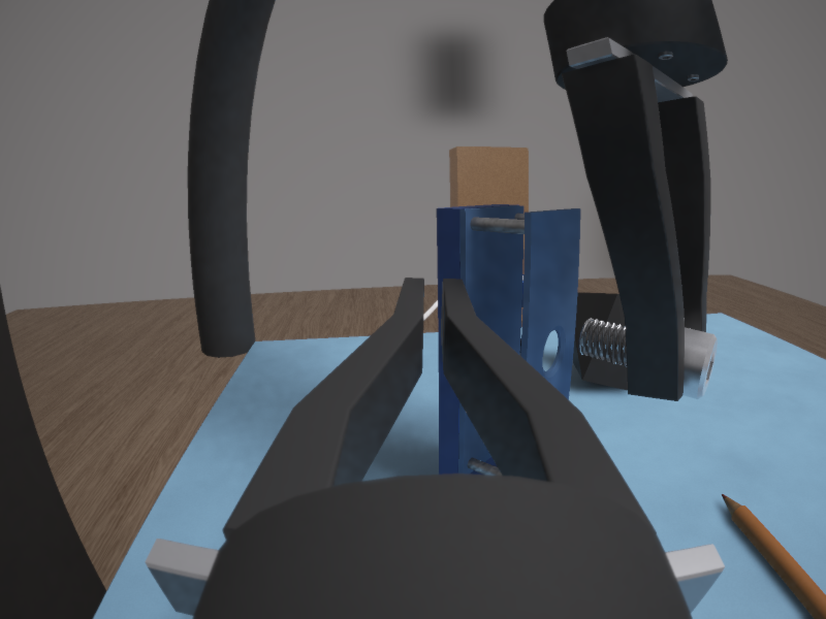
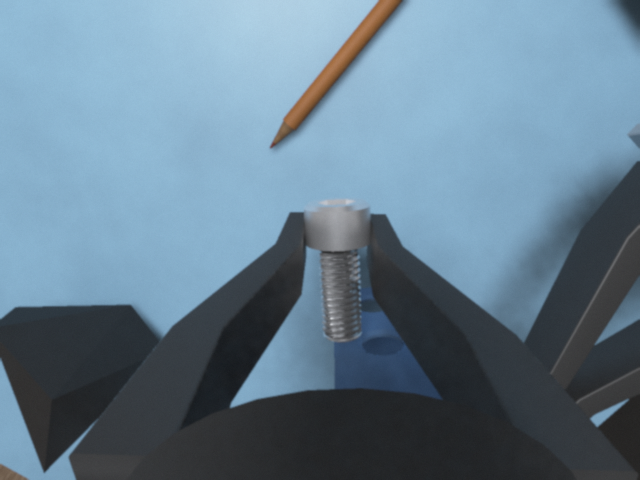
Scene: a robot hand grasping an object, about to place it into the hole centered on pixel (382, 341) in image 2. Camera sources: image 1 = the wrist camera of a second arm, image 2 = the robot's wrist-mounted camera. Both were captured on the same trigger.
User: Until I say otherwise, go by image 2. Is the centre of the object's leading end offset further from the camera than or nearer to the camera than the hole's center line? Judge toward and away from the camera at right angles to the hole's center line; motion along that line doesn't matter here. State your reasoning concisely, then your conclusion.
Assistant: Image 2: tip at (342, 333), hole at (382, 341)
Image 1: tip at (586, 336), hole at (554, 351)
Let g be the gap along the axis, d the offset away from image 2's camera, and s the offset to the right in image 2
s ≈ -15.9 mm
In image 2 it looks 3.5 mm out along the axis: 0.86 g + 0.5 d + 0.03 s = 3.5
In image 1 it looks -9.0 mm across the axis (down is positive): 0.94 d + 0.34 s = -9.0
Solving: g = 6.8 mm, d = -3.8 mm
Answer: Nearer
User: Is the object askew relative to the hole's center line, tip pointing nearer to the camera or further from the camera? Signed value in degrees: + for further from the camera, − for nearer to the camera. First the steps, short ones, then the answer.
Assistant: If it were straight, the object would be seen about 61° from end-on
It's seen about 63° from end-on
Its back end leans 63 - 61 = 2° further from the camera, so its tip points nearer to the camera
Answer: -2
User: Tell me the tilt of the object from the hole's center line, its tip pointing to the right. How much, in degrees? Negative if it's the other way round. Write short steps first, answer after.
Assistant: Tip at (342, 333)
50 mm back along its center line: (336, 210)
If it were straight, that would be at (331, 212)
The difference has a component of 5.5 px to the right
At about 2.7 px/mm, that's 5.5 / 2.7 = 2.0 mm
Its back end leans asin(2.0 / 50) = 2° that way, so its tip points to the left
Answer: -2
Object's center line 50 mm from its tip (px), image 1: (702, 366)
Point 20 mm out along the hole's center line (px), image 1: (601, 362)
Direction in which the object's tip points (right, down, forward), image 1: [-0.71, -0.20, 0.67]
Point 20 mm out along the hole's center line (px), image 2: (379, 296)
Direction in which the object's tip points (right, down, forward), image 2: [0.05, 0.97, 0.24]
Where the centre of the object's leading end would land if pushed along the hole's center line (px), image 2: (343, 348)
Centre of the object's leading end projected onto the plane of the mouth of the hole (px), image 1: (571, 333)
